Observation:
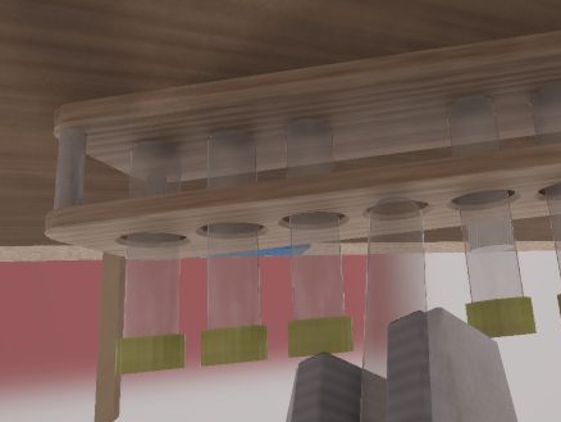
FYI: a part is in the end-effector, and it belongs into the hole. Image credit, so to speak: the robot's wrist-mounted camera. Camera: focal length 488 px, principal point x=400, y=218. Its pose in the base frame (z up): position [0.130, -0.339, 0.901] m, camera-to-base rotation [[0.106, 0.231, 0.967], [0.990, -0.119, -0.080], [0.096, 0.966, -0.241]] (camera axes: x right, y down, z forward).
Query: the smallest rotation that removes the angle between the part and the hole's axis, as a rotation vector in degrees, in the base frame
[-2, 27, 0]
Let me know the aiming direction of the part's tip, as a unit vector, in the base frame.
[0.45, 0.03, -0.89]
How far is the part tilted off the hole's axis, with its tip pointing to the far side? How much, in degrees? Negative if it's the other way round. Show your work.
If it were straight, the part would be seen about 75° from end-on
It's seen about 49° from end-on
Its rear end leans 75 - 49 = 26° to the near side, so its tip points to the far side
Answer: 26
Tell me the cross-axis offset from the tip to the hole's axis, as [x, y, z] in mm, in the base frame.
[8.3, -0.3, 0.0]
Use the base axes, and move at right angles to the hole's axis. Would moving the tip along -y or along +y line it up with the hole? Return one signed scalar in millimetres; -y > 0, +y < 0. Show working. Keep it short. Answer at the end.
Move right ≈ 0.4 mm, along [0.09, 1.00, 0.00]
Move to the far side ≈ 8.3 mm, along [1.00, -0.09, 0.00]
y: 0.4 × 1.0 + 8.3 × -0.09 = -0.3 mm
Answer: 0.3
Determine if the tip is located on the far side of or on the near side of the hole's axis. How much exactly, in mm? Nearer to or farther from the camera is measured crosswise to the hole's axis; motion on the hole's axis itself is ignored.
8.3 mm to the near side
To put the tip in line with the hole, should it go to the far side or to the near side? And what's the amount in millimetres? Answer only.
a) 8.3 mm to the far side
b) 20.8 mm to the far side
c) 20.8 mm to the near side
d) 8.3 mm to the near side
a
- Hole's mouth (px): x=397, y=211
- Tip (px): x=396, y=212
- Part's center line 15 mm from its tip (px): x=396, y=272
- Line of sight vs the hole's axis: 75 degrees
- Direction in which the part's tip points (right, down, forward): [-0.01, -0.76, 0.65]
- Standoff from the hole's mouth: 2.4 mm
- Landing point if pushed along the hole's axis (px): x=394, y=201
